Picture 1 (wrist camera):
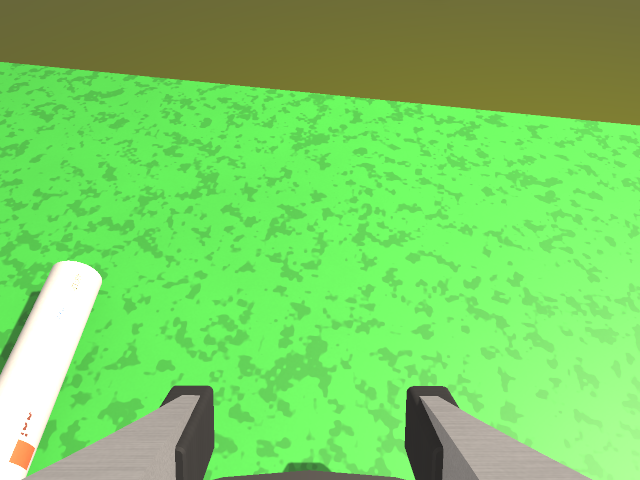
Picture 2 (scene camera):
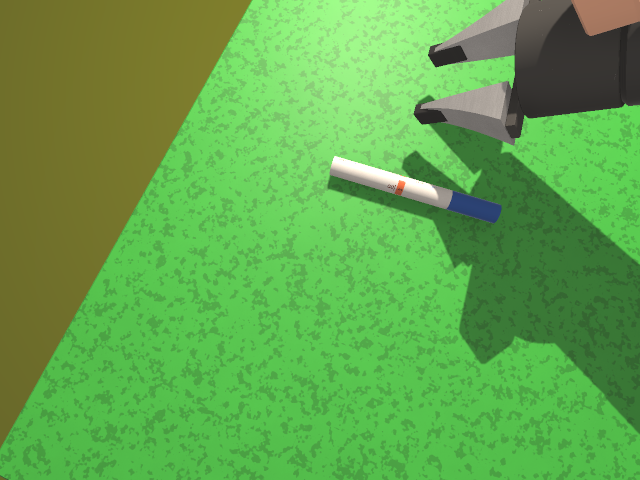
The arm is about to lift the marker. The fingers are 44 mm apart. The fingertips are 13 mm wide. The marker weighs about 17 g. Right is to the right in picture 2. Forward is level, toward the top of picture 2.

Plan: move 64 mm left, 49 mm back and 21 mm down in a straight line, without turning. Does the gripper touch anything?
Yes.
